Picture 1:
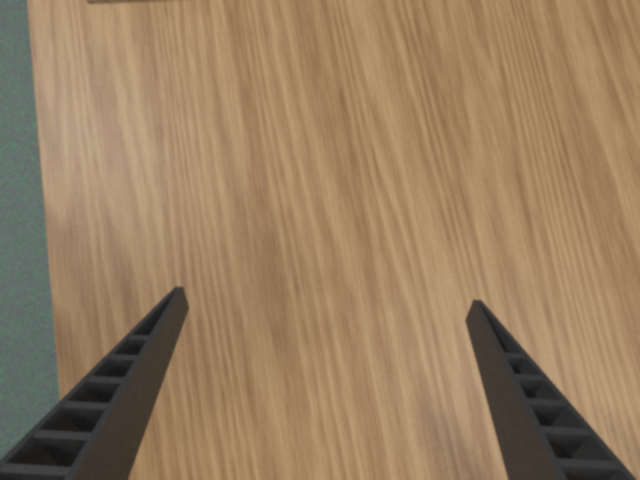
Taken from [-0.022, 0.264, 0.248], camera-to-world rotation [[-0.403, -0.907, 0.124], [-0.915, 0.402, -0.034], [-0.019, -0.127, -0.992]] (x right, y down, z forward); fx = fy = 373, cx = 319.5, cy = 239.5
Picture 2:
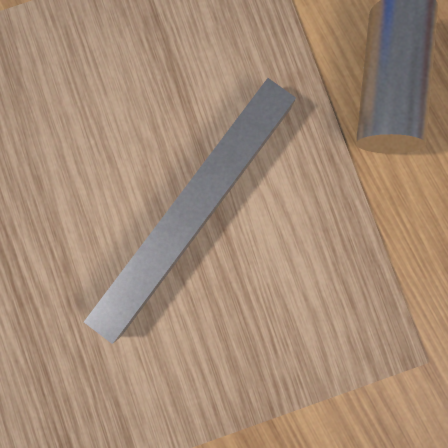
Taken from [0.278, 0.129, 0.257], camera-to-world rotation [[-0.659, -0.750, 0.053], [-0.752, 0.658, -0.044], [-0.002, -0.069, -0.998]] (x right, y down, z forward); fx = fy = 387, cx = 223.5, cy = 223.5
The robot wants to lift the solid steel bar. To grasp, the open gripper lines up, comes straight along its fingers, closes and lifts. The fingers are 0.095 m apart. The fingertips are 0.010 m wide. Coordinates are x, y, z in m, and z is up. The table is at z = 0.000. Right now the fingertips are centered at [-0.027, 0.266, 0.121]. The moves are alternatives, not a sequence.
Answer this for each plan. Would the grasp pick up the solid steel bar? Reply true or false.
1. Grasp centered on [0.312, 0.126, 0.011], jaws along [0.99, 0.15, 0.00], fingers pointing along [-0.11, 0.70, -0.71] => true
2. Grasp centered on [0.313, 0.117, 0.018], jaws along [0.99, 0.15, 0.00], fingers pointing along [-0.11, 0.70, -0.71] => true
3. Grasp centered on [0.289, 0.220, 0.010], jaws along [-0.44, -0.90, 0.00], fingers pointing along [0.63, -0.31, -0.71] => false
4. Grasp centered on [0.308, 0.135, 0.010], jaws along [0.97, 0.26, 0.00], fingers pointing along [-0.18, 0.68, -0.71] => true
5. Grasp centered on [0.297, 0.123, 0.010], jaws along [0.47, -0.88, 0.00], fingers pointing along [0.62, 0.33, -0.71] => false
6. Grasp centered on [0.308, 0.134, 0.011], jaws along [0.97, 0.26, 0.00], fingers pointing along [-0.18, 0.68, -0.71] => true
